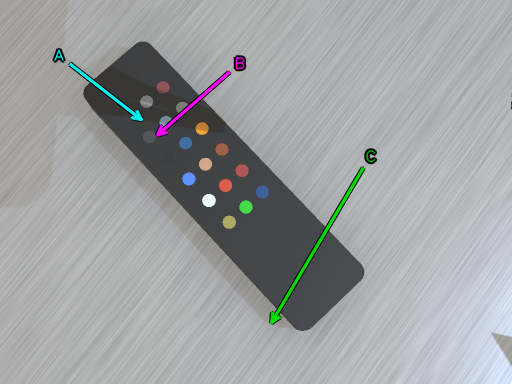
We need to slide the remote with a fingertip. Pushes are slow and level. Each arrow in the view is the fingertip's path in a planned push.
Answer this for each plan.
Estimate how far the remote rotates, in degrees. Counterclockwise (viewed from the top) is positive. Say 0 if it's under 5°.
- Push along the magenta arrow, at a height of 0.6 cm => 20
